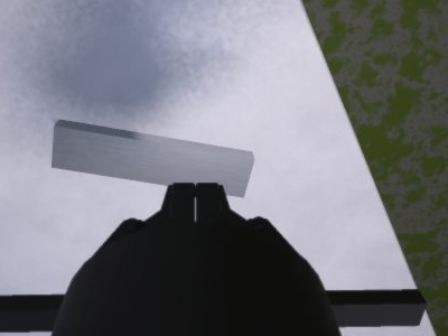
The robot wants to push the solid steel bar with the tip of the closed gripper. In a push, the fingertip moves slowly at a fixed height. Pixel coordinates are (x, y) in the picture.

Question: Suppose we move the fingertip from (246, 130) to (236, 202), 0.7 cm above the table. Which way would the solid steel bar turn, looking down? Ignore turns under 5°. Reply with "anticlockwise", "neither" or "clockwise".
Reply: clockwise
